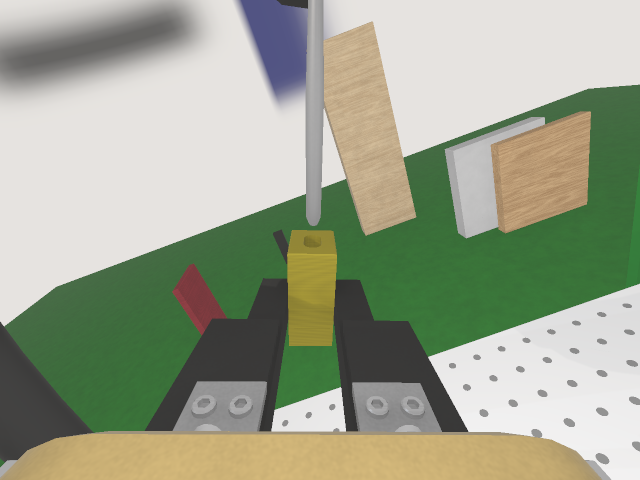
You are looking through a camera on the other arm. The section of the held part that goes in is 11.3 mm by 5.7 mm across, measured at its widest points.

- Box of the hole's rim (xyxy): [303, 235, 321, 247]
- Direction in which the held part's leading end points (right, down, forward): [-0.02, 0.81, 0.59]
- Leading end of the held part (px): [313, 221]
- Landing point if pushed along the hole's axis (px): [313, 241]
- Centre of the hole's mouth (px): [312, 241]
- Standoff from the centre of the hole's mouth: 9.0 mm
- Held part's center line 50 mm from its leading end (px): [315, 86]

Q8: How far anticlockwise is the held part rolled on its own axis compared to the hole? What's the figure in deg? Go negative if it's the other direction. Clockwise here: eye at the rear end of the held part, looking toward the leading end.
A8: -2

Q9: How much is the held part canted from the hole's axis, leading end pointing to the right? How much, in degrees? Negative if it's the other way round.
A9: 0
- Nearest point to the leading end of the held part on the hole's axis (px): [312, 221]

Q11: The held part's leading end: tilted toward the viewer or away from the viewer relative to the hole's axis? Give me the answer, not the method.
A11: Away

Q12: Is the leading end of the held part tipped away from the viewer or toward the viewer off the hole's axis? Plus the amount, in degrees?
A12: Away, 12°
